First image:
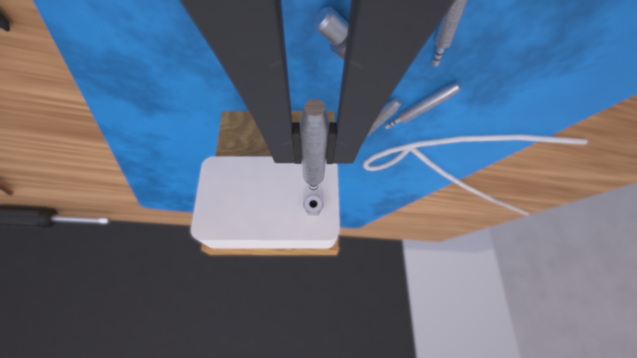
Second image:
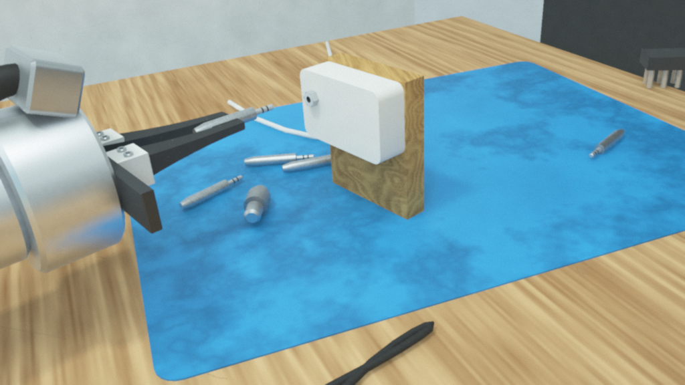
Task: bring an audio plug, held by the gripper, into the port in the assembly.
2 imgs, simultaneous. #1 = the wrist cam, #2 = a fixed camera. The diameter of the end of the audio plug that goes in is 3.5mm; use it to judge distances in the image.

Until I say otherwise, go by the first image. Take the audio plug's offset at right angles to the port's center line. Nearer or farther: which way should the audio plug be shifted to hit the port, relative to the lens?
Farther

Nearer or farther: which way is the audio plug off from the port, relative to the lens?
Nearer
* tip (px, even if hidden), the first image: [313, 189]
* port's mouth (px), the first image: [313, 203]
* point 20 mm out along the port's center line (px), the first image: [313, 188]
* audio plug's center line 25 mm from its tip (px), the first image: [313, 161]
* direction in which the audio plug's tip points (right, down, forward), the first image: [0.00, 0.40, 0.92]
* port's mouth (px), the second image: [308, 99]
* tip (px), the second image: [272, 106]
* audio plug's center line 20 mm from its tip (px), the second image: [244, 116]
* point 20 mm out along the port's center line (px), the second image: [282, 108]
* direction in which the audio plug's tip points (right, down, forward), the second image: [0.76, -0.35, 0.55]
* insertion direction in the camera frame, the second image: [0.76, -0.35, 0.55]
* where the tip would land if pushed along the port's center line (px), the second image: [308, 94]
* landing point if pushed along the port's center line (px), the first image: [313, 210]

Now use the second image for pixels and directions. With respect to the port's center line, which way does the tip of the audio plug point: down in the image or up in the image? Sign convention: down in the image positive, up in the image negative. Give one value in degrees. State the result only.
0

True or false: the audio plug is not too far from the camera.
True

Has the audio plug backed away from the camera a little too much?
No
